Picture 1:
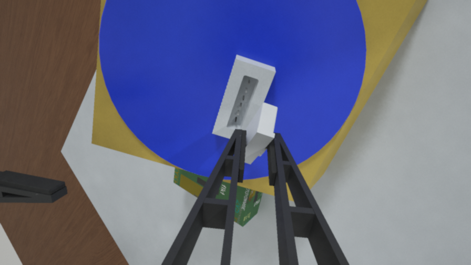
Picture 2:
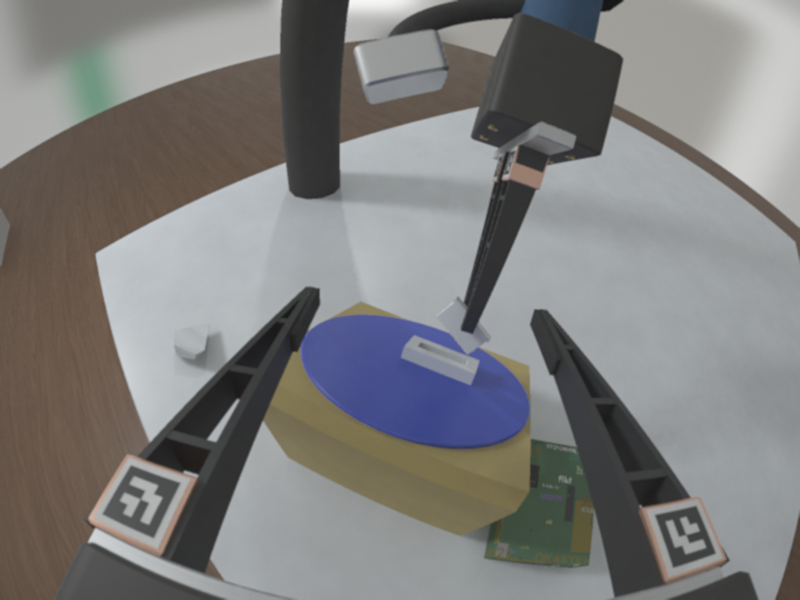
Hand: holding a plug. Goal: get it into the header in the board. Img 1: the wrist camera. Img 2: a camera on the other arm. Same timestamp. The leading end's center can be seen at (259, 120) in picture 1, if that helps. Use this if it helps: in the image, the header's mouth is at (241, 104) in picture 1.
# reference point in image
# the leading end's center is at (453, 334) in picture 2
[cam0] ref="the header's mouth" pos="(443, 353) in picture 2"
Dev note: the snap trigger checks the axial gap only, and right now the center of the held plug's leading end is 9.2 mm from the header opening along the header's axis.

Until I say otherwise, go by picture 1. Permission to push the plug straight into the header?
No. Swing the plug's back end 9° to the right and 30° nearer to the camera, pivoting on its leading end. Twist it 3° anticlockwise, as seen from its back end. Shift the plug 8.6 mm to the left and 3.5 mm nearer to the camera. Then push it straight in.
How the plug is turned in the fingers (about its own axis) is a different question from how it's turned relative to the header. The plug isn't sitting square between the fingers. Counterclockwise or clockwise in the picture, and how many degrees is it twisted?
Clockwise, 14°
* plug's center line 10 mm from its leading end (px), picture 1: (255, 139)
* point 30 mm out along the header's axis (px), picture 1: (238, 135)
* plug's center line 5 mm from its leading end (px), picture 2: (459, 329)
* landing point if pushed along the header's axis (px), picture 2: (447, 348)
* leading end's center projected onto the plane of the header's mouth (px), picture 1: (259, 111)
